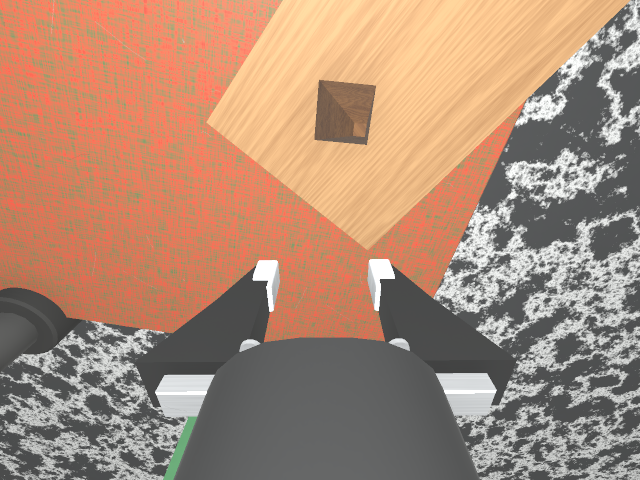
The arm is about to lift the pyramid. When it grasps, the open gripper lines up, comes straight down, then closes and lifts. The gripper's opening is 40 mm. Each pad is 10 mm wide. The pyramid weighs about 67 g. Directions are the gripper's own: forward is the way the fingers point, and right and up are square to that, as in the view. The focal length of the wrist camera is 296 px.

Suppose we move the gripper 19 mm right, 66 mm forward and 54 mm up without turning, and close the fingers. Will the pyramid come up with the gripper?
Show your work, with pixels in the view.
Open fingertips: (321, 127) and (391, 126)
Their height above the table: 107 mm
Way in: clear.
The fingers overlap it by 14 mm from their tips.
Width at the pads: 11 mm
Once gripped, the pads press on it about 10° from head-on.
Weight: about 67 g
Center of mass: (347, 116), 0 mm horizontally from the middle of where it's gripped
The pads can hold that.
Answer: Yes.
